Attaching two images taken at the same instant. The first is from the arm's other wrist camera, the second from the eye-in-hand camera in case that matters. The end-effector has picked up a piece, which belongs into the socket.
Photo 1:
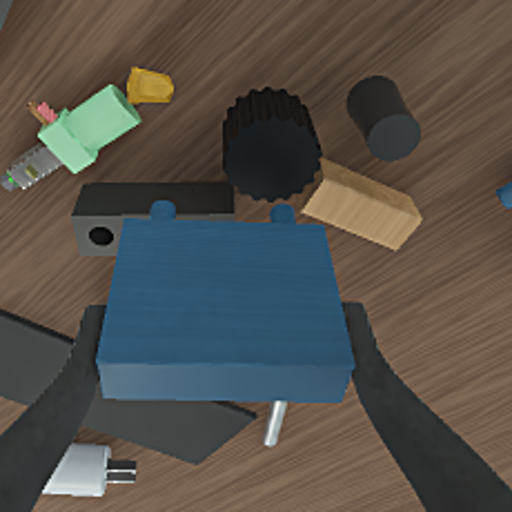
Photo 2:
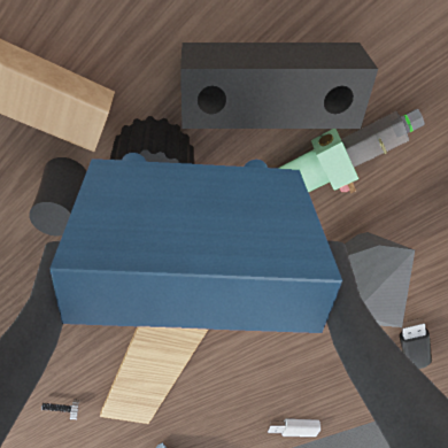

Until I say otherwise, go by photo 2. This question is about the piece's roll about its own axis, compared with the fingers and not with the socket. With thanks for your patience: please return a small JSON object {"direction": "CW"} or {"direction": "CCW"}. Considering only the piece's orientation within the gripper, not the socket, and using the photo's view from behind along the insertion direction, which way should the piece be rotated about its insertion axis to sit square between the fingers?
{"direction": "CCW"}
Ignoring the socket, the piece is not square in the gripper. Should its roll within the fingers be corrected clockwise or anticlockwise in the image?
Anticlockwise
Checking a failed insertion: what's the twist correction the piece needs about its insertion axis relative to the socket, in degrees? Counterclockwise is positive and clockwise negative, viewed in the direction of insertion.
3.3°
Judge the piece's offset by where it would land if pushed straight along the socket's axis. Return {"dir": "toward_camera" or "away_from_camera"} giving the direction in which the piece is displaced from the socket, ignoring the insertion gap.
{"dir": "away_from_camera"}
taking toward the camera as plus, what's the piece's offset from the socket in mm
-13.5 mm
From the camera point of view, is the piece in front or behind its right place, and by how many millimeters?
Behind, 13.5 mm
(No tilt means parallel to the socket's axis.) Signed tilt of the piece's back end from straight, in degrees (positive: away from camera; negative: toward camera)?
-5.5°
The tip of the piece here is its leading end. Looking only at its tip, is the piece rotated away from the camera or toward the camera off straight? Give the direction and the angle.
Away from the camera, 5.5°
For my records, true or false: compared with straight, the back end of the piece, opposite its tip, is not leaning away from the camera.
True
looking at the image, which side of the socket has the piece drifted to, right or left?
left
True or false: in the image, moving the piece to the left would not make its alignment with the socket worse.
False
